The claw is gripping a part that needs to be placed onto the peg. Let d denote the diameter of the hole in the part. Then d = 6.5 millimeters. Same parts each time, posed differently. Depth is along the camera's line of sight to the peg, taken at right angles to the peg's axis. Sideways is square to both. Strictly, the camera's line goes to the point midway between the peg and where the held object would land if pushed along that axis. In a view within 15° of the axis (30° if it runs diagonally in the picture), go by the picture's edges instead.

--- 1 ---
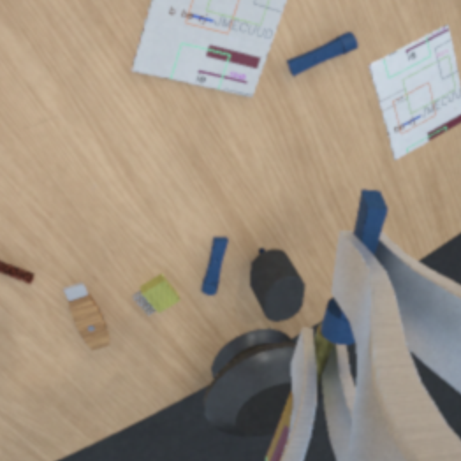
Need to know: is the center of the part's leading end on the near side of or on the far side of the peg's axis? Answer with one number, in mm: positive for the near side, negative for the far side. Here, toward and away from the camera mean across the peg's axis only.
+1.7

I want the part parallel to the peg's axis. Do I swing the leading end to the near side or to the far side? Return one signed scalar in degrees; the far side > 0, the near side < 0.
+9
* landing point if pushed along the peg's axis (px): (338, 336)

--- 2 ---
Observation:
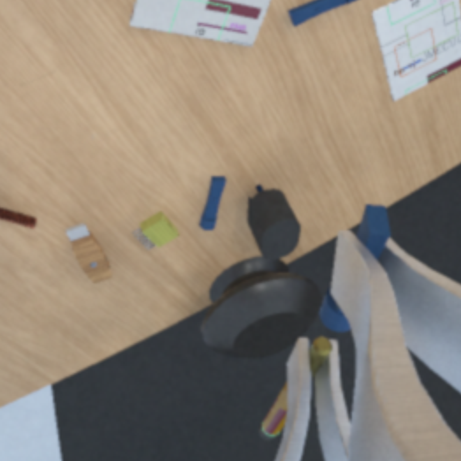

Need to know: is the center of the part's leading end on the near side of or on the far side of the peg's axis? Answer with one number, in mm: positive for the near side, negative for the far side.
-1.8

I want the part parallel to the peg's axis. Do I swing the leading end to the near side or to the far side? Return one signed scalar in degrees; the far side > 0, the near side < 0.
+2
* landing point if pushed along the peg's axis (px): (324, 339)

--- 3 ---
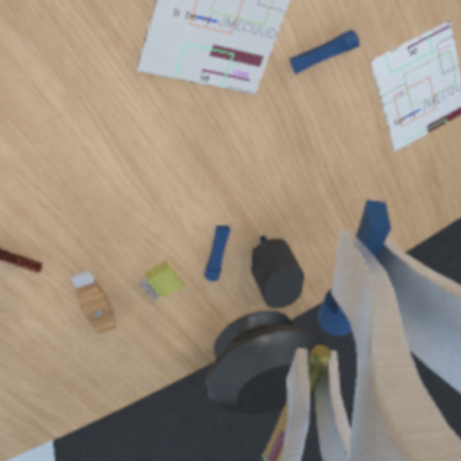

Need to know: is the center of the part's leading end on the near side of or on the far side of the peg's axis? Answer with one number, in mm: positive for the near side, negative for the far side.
0.0

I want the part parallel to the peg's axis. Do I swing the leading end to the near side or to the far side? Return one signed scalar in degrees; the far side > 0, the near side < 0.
0
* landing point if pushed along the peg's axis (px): (322, 351)

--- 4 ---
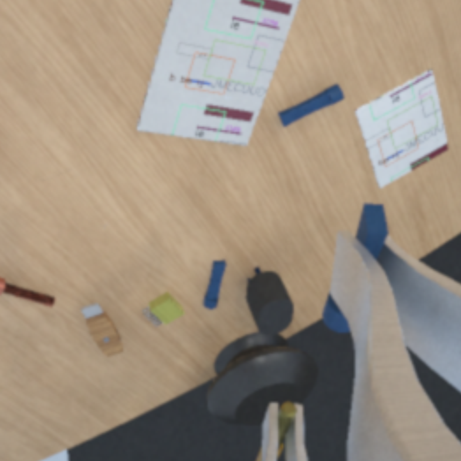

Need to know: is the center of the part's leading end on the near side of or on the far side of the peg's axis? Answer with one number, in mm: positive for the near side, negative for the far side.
+0.4

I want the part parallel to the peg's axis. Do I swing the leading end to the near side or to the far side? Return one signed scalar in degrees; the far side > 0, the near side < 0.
-3
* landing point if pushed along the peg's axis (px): (298, 413)

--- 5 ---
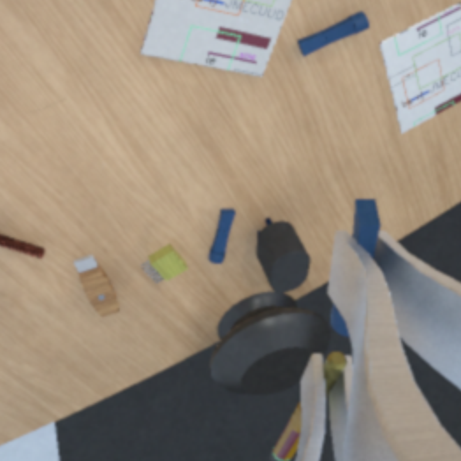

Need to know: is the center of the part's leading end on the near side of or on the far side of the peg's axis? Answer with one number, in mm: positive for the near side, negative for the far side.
-3.2
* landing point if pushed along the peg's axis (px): (336, 347)

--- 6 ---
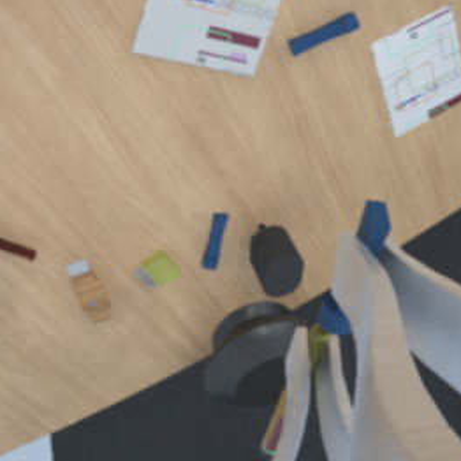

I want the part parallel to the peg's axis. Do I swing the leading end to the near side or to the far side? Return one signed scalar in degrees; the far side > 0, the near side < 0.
0
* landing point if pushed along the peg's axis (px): (331, 330)

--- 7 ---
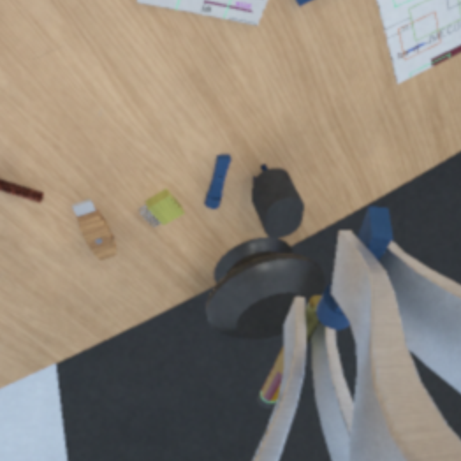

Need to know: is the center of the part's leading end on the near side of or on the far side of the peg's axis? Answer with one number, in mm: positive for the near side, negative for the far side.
+8.2

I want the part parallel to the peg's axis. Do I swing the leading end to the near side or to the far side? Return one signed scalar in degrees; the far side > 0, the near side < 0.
+1
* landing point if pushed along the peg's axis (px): (324, 330)

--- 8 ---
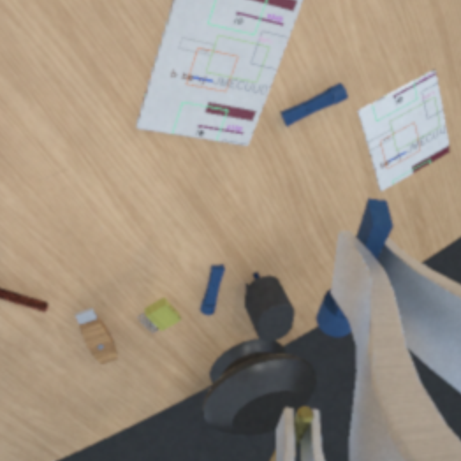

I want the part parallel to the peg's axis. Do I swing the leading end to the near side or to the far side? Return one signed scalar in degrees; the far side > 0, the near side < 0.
+2
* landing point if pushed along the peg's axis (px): (295, 408)
